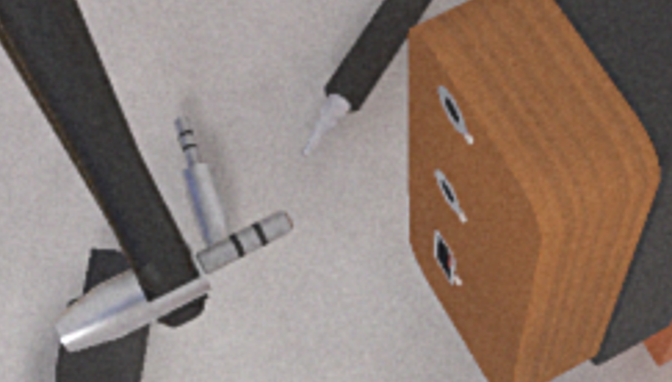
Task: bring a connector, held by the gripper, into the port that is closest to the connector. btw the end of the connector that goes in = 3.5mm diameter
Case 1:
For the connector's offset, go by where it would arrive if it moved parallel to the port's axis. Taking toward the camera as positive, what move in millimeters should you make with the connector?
-4.2 mm
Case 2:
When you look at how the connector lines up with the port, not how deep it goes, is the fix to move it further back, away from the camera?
Yes
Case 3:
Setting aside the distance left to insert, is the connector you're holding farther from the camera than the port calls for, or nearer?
Nearer
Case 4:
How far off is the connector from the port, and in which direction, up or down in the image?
3.3 mm down
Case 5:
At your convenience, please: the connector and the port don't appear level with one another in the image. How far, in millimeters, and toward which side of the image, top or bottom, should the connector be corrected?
Toward the top, 3.3 mm
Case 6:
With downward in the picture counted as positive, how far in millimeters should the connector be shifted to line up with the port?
-3.3 mm
